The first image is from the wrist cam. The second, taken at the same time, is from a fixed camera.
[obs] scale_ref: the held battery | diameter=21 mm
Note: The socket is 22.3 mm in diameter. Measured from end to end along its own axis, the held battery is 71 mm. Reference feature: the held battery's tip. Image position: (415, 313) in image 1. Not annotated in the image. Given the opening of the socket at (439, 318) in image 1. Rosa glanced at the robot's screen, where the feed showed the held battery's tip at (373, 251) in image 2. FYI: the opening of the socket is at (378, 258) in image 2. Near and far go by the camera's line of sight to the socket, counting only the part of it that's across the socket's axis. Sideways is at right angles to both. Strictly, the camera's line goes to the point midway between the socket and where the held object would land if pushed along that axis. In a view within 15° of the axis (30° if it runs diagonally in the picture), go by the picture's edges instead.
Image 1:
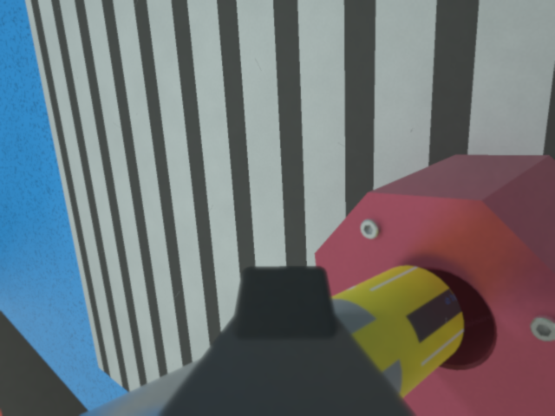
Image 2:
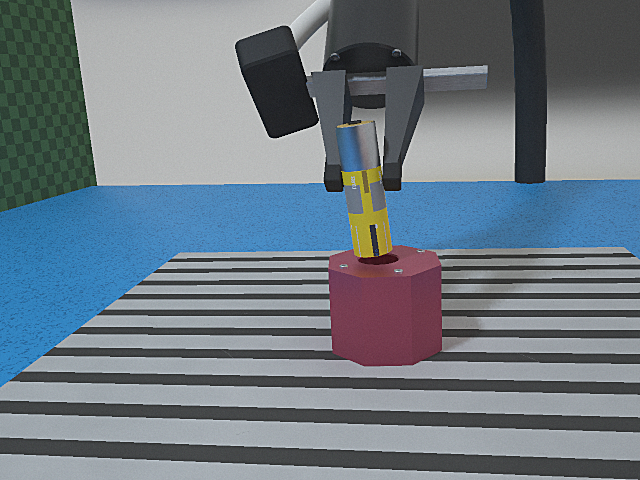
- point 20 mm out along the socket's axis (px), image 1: (392, 364)
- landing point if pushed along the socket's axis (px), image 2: (373, 260)
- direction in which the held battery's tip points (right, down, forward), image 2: [0.16, 0.95, 0.25]

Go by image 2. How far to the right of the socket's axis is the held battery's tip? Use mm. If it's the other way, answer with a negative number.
-2.6

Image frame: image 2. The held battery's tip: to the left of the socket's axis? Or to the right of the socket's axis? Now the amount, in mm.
2.6 mm left

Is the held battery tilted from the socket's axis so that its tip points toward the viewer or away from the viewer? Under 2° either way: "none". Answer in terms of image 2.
none

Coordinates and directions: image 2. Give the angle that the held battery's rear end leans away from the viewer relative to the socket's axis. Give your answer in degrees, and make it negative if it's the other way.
-1.0

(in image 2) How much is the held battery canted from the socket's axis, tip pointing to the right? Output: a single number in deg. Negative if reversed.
6.1

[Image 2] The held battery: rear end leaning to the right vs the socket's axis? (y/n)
no
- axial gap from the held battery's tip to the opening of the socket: 4.8 mm
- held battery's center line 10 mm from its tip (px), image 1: (390, 329)
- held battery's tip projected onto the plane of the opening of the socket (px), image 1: (425, 304)
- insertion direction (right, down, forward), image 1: [0.68, -0.26, 0.69]

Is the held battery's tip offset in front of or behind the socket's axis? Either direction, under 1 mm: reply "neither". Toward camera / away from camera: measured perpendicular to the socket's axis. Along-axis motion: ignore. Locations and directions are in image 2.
in front

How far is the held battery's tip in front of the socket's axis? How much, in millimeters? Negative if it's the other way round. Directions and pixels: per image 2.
3.1
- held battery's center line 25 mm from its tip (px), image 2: (366, 207)

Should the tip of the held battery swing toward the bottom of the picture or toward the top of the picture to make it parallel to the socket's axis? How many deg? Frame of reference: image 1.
4.5° up
